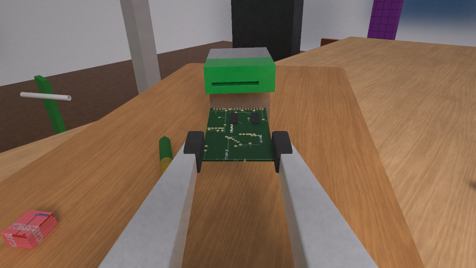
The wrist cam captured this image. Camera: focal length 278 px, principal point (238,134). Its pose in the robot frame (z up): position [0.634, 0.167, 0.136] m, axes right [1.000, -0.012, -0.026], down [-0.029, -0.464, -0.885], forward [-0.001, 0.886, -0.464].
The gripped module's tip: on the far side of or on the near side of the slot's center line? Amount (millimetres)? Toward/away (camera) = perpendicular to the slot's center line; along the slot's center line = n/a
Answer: Far side, 2.7 mm
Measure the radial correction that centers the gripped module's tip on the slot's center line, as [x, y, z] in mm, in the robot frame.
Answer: [-1.7, 0.0, 2.7]
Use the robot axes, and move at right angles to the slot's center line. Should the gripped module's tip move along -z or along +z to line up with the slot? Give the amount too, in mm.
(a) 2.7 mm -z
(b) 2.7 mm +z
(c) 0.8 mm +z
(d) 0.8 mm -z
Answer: b
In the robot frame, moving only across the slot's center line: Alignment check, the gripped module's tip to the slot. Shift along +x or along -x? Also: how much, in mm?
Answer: -x, 1.7 mm
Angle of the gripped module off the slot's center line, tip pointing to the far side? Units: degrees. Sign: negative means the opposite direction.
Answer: -4.9
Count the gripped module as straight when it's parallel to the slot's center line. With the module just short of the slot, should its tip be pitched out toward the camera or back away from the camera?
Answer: Back away from the camera
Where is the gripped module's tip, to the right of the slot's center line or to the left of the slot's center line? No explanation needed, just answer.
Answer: Right
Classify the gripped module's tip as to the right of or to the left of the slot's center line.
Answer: Right
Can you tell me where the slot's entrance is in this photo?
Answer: (235,83)
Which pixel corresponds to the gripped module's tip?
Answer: (237,108)
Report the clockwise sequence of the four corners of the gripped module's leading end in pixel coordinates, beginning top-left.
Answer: (210,107), (265,107), (265,109), (210,109)
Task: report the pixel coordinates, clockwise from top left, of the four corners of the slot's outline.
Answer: (211,82), (258,81), (258,84), (211,86)
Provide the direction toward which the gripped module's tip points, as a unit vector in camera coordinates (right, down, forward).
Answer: [0.00, -0.54, 0.84]
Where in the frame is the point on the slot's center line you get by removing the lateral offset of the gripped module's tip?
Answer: (235,104)
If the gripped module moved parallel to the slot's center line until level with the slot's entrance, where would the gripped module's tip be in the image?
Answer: (237,86)
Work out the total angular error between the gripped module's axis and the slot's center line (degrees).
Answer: 5.0°
